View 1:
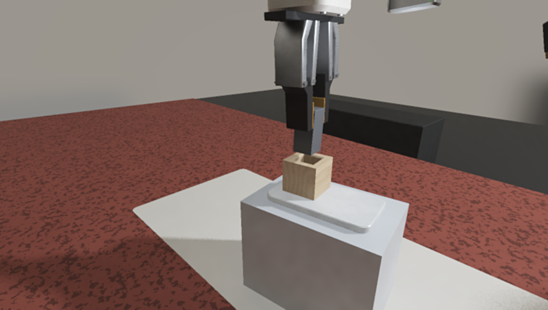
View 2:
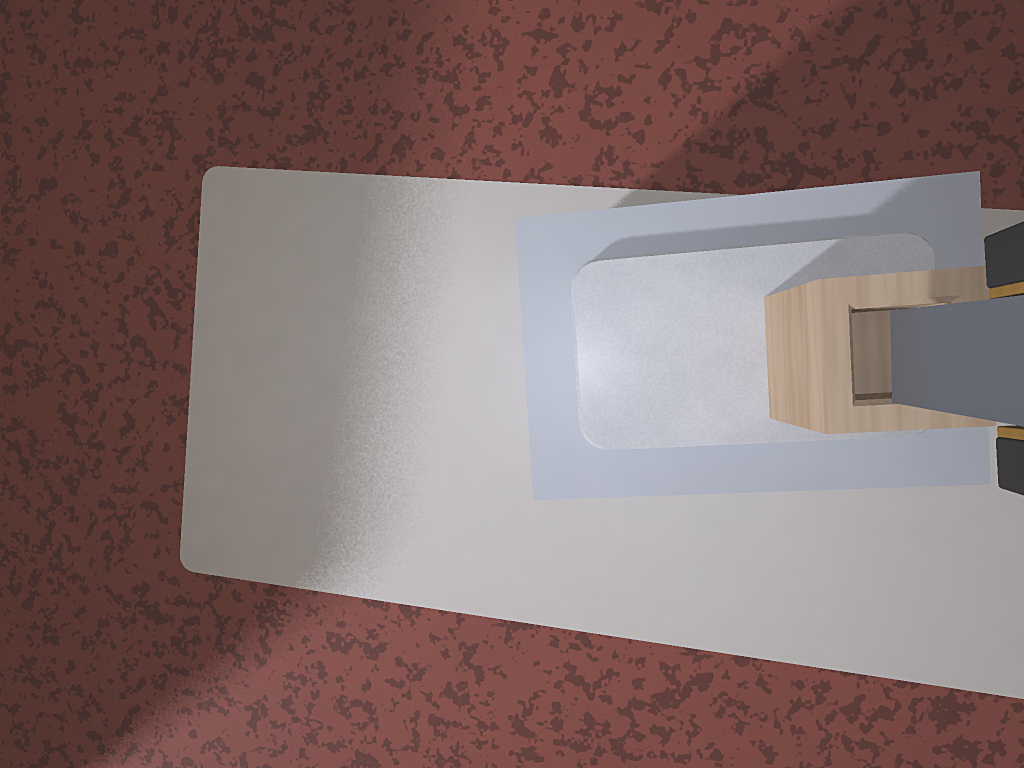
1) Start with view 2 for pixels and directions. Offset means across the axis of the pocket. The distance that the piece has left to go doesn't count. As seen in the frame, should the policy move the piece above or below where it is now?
Above

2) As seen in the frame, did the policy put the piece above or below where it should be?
Below

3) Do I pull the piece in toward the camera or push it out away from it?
Pull it in toward the camera, 3 mm.

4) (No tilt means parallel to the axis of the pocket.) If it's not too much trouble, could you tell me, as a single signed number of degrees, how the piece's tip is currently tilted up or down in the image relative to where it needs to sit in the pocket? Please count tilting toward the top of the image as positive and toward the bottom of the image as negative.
+1.7°

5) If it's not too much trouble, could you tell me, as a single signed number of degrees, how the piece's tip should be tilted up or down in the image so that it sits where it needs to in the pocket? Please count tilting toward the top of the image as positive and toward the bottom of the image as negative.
-1.7°
